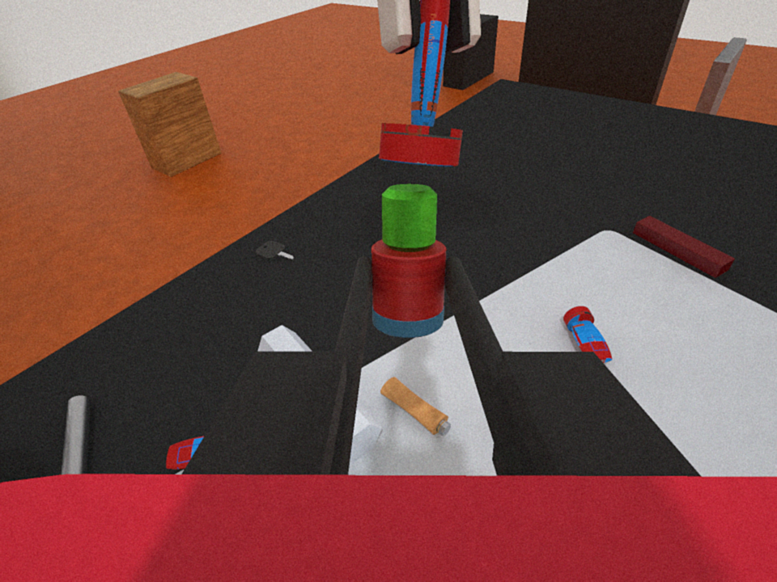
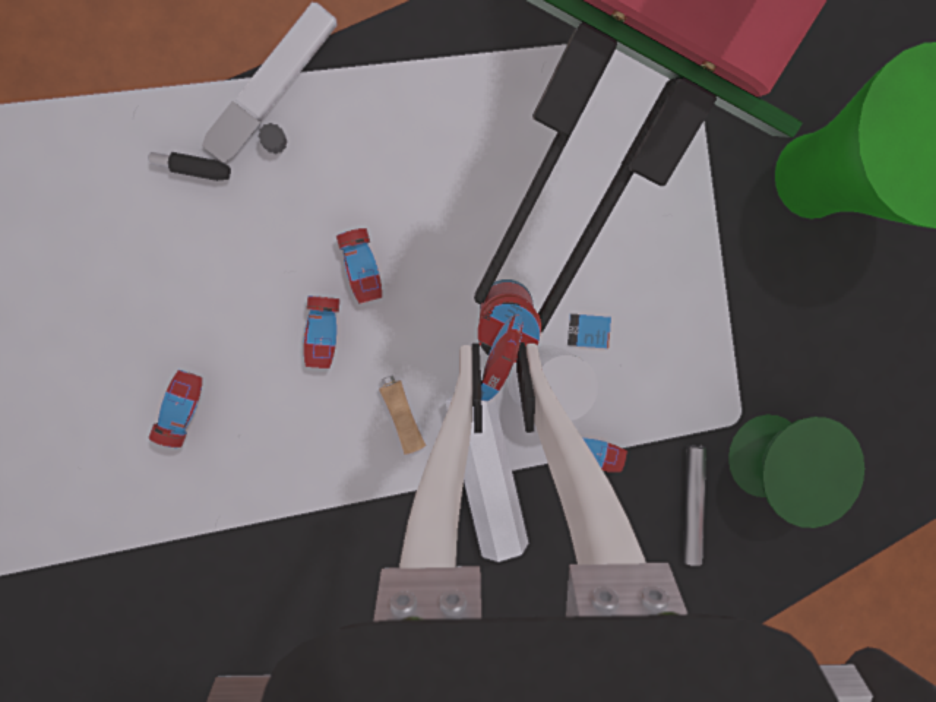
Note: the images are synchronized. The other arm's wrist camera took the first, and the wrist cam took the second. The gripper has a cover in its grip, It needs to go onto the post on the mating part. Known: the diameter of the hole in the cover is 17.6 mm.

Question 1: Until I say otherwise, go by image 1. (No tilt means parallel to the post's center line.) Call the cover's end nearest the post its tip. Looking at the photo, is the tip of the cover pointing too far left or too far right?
It's pointing too far left.
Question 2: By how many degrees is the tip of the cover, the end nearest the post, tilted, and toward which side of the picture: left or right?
5° to the left
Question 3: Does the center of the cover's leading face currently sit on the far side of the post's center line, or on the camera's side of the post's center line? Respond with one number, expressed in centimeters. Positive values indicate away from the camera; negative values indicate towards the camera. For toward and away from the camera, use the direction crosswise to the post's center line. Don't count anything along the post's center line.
-0.52
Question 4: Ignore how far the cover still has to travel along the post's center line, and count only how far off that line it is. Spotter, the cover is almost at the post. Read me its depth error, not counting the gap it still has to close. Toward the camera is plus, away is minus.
+5.2 mm
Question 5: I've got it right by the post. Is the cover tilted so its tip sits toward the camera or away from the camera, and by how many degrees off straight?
Tip toward the camera, 5°
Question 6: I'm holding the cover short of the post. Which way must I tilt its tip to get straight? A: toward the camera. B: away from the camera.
B
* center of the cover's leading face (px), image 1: [418, 162]
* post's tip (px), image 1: [409, 187]
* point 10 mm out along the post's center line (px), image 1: [410, 152]
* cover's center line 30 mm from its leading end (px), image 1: [430, 41]
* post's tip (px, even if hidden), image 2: [508, 334]
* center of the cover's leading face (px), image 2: [510, 325]
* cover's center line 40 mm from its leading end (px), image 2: [498, 367]
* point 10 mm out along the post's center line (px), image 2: [509, 342]
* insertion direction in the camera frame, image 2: [0.04, -0.32, 0.95]
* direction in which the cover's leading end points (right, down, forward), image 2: [0.15, -0.35, 0.92]
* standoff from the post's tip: 0.79 cm
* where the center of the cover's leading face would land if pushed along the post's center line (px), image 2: [510, 319]
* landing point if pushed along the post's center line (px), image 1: [417, 191]
